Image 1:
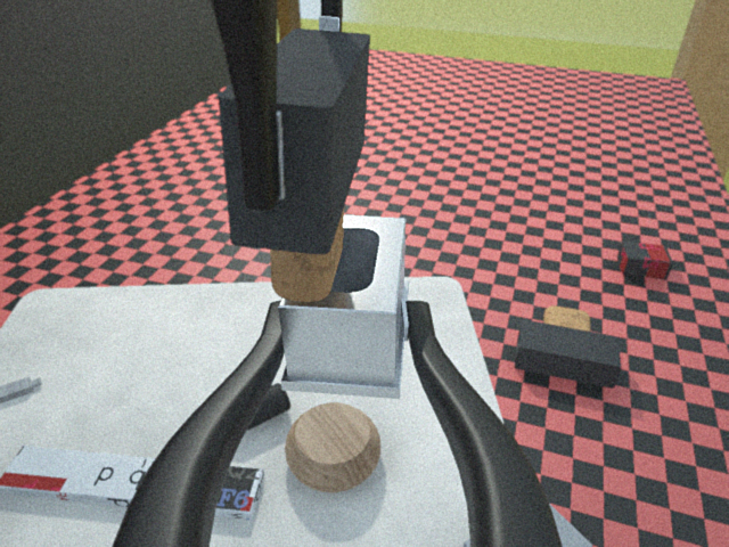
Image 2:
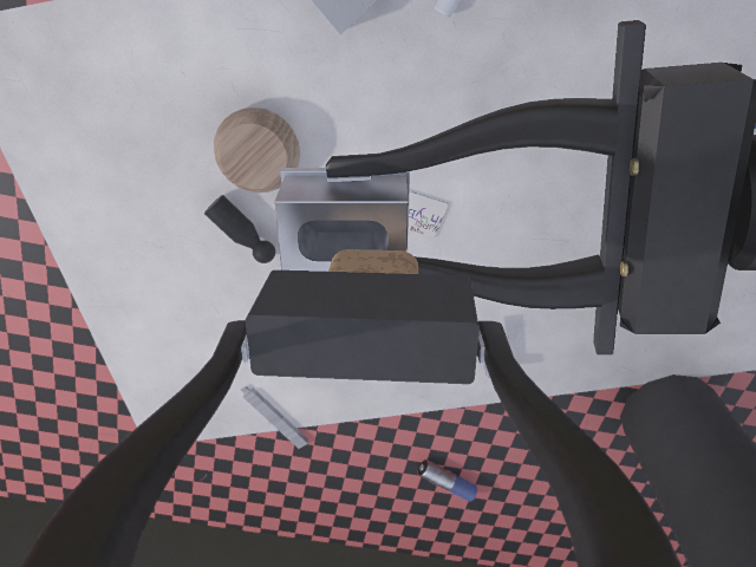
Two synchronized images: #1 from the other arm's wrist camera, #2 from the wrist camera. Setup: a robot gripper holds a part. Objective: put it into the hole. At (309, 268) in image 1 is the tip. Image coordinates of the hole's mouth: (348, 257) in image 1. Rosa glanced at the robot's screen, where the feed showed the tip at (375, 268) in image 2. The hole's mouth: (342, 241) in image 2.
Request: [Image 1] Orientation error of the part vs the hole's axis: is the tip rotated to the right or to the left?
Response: Left
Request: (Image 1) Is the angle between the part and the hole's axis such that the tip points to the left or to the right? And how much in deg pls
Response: Left, 4 deg
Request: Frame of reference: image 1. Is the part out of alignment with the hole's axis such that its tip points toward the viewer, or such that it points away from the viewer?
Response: Toward
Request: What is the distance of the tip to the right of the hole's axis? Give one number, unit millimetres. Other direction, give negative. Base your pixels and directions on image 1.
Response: -10
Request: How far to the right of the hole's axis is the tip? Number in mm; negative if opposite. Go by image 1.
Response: -10
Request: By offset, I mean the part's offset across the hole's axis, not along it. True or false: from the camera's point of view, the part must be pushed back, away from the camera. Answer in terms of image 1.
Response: True
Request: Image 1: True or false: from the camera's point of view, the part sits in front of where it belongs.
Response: True
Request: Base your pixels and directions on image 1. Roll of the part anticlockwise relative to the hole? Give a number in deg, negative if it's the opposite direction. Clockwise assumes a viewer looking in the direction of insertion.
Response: 0
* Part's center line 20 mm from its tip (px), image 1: (309, 193)
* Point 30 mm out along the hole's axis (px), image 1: (343, 149)
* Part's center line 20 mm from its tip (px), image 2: (370, 296)
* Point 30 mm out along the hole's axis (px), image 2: (336, 288)
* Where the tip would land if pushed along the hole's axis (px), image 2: (375, 263)
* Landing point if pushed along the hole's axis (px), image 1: (310, 280)
